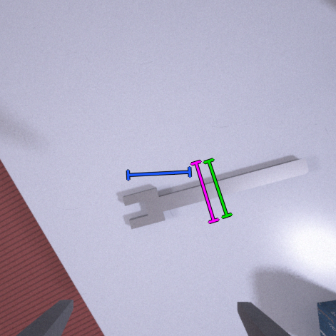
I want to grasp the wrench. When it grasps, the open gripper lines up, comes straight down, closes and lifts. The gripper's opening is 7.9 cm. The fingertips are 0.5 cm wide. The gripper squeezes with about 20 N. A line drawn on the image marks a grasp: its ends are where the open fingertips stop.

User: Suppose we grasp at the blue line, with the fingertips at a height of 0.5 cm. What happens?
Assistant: The fingers miss it, and close on air.
